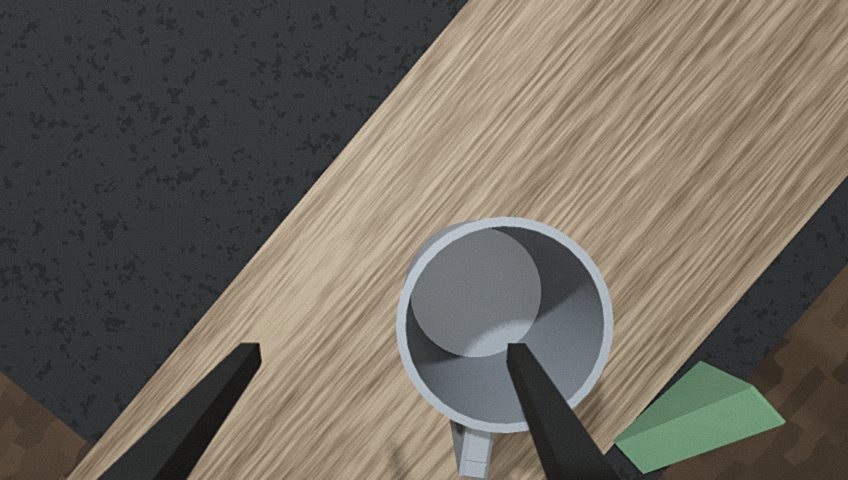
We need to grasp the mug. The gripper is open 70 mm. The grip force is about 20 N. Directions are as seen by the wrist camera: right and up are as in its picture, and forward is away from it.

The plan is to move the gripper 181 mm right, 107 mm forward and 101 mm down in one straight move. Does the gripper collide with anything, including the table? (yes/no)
yes
